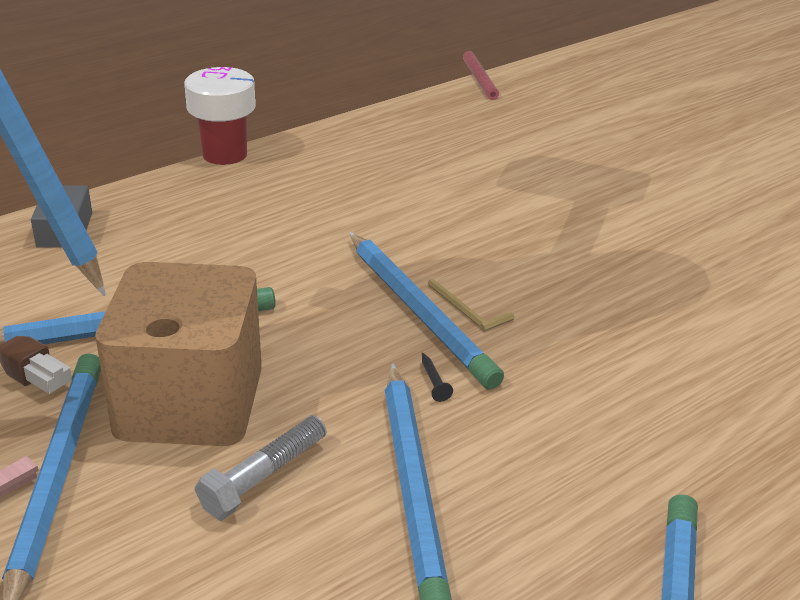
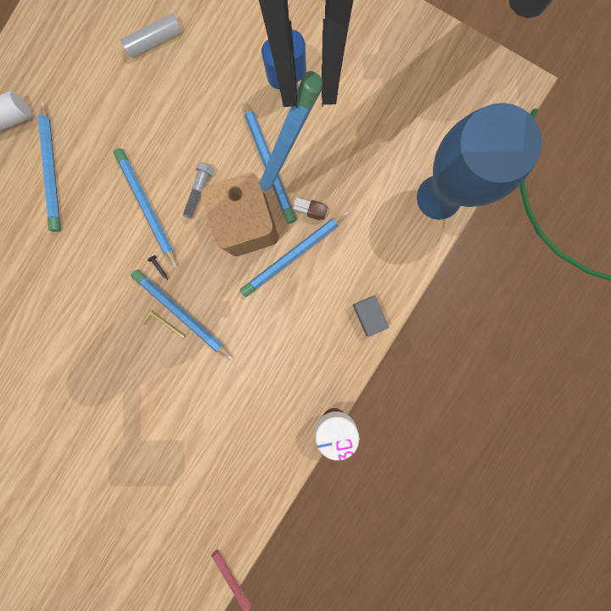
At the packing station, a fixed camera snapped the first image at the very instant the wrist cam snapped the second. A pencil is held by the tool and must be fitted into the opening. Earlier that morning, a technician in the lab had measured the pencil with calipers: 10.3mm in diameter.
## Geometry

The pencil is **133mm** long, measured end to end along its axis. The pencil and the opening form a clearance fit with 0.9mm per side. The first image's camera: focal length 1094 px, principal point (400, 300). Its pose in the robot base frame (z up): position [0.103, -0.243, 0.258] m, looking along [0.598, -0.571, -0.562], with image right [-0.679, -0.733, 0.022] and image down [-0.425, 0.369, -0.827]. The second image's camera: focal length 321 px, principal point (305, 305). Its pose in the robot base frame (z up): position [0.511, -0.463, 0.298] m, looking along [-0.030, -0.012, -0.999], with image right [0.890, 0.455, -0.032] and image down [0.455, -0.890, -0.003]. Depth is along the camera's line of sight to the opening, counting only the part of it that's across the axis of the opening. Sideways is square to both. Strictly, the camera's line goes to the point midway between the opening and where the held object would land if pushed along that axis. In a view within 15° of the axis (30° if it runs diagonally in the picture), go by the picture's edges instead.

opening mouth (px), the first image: (162, 325)
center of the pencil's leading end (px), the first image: (104, 295)
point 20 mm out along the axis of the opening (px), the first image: (156, 280)
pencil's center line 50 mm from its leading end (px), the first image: (42, 179)
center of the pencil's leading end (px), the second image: (262, 192)
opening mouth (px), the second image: (234, 193)
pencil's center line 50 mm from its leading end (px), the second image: (274, 164)
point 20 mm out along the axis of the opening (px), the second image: (228, 184)
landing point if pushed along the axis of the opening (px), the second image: (263, 195)
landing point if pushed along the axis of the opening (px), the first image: (106, 308)
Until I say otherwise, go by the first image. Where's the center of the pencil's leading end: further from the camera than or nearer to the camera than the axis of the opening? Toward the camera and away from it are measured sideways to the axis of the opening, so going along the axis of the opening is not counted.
further
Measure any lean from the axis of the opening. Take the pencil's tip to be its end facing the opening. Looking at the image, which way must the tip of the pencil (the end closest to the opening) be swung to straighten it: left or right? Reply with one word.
left
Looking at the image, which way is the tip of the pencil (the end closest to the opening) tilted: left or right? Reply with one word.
right
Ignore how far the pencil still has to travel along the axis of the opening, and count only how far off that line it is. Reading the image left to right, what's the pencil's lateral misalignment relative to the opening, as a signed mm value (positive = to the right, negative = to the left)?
-19.3 mm
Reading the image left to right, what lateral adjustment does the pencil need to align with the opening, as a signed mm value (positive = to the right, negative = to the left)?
+19.3 mm
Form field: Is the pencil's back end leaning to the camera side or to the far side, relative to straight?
The back end leans 9° to the far side.
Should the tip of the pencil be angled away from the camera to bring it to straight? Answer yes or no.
yes
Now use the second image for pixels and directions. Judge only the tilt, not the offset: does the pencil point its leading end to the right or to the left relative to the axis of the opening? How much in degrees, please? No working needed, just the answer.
left, 19°
